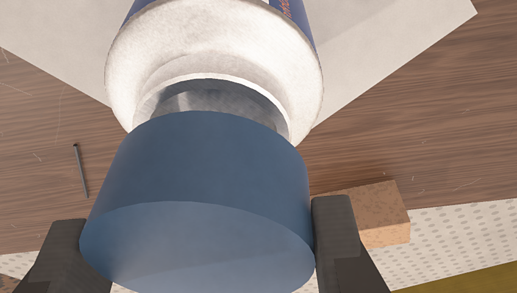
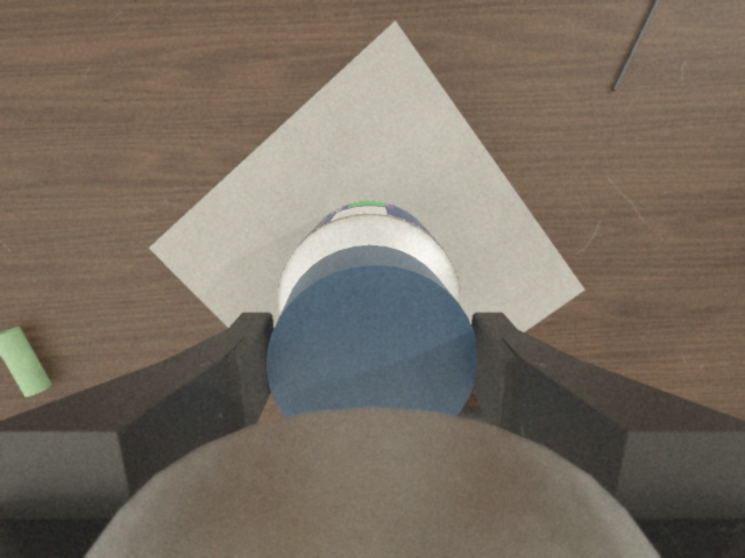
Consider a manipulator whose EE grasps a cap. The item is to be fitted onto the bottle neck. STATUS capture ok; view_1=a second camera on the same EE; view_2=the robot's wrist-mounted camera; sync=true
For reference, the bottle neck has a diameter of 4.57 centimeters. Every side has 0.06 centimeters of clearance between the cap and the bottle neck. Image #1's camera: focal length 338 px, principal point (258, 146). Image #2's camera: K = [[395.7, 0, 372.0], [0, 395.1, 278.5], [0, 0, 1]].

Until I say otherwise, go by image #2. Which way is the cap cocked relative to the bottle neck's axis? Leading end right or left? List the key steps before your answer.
Leading end at (368, 328)
20 mm back along its center line: (372, 360)
If it were straight, that would be at (368, 360)
The difference has a component of 4.8 px right
At about 3.96 px/mm, that's 4.8 / 3.96 = 1.2 mm
Its rear end leans asin(1.2 / 20) = 3° that way, so its leading end points left
=> Left

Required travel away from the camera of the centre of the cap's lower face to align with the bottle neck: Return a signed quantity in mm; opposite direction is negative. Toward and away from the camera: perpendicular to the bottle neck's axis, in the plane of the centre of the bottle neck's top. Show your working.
Image #2: leading end at (368, 328), bottle neck at (368, 325)
Image #1: leading end at (213, 181), bottle neck at (213, 141)
Let g be the gap along the axis, d the offset away from image #2's camera, and s the offset to the right in image #2
s ≈ 0.0 mm
In image #2 it looks 1.0 mm out along the axis: 0.39 g + 0.92 d = 1.0
In image #1 it looks 10.9 mm out along the axis: 0.72 g - 0.68 d + 0.18 s = 10.9
Solving: g = 11.5 mm, d = -3.8 mm
=> 3.8
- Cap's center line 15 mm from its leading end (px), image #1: (205, 230)
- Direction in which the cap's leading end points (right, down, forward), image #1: [0.03, -0.73, 0.69]
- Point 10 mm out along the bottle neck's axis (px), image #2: (368, 338)
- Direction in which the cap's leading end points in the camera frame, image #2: [-0.06, -0.28, 0.96]
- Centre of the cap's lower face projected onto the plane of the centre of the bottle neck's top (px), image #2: (369, 314)
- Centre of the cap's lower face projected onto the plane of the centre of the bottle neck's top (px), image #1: (215, 150)

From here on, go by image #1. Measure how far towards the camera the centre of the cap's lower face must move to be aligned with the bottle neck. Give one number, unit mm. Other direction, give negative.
3.7

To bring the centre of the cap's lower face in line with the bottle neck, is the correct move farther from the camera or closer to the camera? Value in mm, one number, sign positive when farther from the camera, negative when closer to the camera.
-3.7

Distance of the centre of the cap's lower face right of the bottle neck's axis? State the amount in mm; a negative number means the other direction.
0.9

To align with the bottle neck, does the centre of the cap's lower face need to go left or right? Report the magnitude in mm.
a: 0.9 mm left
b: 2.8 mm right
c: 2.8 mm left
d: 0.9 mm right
a
